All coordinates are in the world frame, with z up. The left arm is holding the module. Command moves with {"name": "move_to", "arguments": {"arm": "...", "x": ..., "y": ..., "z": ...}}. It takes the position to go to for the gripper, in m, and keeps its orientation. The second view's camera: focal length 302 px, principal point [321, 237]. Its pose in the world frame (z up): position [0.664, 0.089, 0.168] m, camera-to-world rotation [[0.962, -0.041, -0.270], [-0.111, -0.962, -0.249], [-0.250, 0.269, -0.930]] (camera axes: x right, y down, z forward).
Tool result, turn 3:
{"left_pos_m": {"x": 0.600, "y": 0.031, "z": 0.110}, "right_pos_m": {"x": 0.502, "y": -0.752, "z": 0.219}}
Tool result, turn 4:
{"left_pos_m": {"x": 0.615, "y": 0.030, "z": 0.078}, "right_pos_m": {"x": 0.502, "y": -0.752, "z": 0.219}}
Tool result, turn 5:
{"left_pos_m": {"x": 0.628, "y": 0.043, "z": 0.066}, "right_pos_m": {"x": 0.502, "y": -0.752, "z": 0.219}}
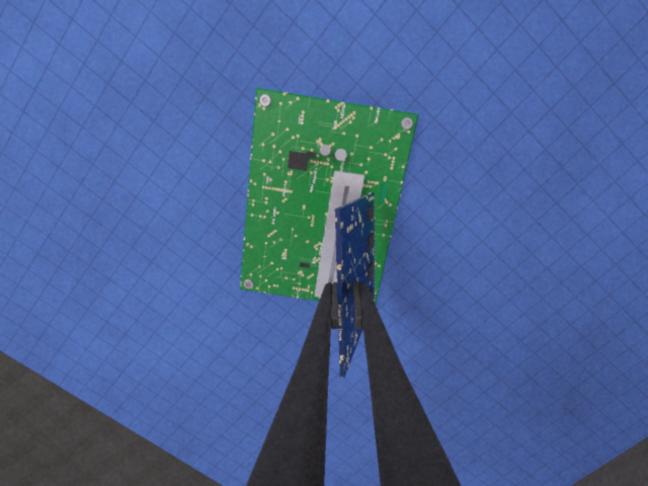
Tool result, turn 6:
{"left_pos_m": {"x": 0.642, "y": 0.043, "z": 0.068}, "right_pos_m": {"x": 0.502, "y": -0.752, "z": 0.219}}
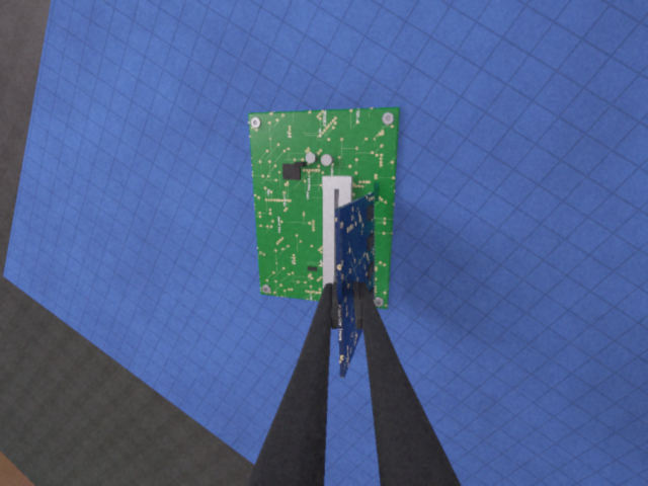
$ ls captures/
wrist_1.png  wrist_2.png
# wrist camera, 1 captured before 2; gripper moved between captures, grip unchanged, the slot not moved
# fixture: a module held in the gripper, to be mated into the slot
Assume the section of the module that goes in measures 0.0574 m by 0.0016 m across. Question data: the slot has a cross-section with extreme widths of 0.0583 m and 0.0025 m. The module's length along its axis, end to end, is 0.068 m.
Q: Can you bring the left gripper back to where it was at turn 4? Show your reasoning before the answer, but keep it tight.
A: Now at {"x": 0.642, "y": 0.043, "z": 0.068}
Move by {"x": -0.027, "y": -0.013, "z": 0.010}
x: 0.642 - 0.027 = 0.615
y: 0.043 - 0.013 = 0.030
z: 0.068 + 0.010 = 0.078
So: {"name": "move_to", "arguments": {"arm": "left", "x": 0.615, "y": 0.030, "z": 0.078}}
